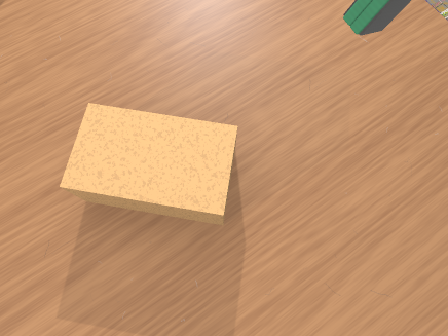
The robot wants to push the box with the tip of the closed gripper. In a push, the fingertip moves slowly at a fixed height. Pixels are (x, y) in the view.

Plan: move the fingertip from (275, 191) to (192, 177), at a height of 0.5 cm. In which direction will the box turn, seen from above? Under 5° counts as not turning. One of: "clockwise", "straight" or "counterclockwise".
straight
